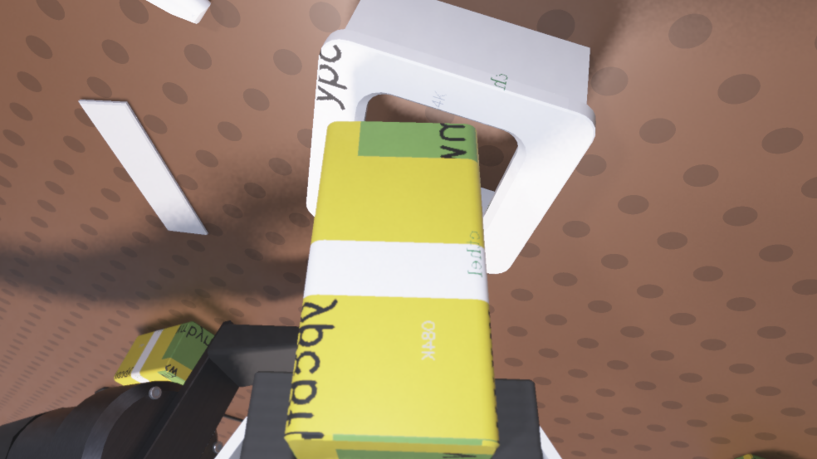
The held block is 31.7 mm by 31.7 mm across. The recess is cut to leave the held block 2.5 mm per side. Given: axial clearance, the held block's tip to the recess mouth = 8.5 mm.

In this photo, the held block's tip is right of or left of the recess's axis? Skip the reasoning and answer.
left

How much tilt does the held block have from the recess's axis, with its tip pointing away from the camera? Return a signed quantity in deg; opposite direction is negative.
-1

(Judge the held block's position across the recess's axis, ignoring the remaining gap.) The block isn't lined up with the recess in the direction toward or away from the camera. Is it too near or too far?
Too near

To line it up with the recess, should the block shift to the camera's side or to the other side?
the other side

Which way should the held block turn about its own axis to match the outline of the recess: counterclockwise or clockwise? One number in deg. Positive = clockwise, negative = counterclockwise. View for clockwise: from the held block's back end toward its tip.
10

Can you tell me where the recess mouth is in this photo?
x=427, y=171

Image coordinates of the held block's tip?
x=400, y=169

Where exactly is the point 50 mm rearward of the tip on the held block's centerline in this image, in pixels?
x=394, y=382

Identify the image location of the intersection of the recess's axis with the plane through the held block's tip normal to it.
x=419, y=196

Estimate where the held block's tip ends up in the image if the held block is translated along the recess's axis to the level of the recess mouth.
x=409, y=144

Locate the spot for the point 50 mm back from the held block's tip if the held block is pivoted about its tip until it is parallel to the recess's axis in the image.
x=333, y=367
